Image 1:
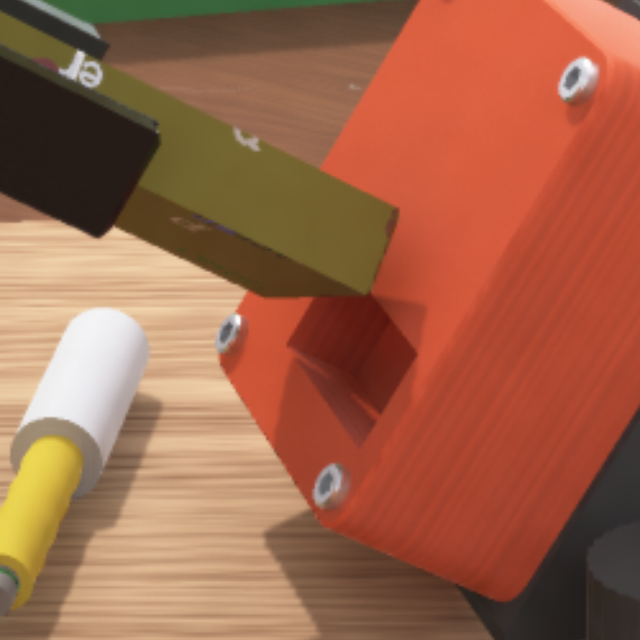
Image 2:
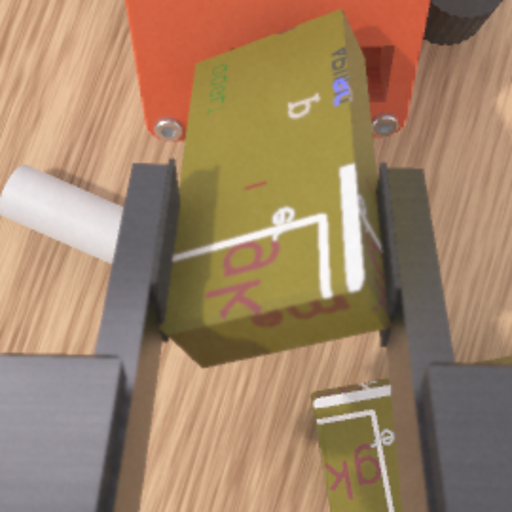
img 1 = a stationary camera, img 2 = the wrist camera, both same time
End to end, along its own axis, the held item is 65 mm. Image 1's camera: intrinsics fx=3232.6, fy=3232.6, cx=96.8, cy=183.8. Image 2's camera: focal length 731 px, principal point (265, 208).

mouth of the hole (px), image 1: (349, 348)
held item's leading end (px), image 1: (336, 257)
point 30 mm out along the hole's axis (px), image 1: (171, 267)
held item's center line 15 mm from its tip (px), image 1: (246, 214)
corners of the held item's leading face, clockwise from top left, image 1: (302, 226), (399, 218), (371, 291), (276, 295)
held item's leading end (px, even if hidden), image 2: (279, 57)
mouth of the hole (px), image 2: (311, 76)
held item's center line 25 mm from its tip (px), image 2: (278, 142)
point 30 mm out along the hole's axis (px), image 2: (322, 174)
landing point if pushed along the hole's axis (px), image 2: (278, 42)
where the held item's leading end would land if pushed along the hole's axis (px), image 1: (367, 272)
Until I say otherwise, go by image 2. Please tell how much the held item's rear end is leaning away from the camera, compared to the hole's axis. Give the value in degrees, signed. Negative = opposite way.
-0.4
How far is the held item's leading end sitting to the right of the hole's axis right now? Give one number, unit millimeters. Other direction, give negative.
-6.3
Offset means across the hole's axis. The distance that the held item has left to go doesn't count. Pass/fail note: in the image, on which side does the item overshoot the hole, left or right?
Left
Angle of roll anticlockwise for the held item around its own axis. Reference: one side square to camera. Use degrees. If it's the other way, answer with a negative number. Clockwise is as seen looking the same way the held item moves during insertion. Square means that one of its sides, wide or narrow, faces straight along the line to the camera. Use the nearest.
25.2
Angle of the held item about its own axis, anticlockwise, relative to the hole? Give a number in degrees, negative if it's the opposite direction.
25.2
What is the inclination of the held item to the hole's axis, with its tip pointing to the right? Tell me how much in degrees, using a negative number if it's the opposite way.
3.1
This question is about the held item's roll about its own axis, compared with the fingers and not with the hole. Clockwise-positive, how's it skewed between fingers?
-25.2°
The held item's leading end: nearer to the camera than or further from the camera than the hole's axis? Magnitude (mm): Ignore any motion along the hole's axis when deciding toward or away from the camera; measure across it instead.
10.1 mm nearer
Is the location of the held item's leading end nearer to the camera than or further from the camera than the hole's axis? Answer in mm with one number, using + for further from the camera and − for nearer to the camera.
-10.1
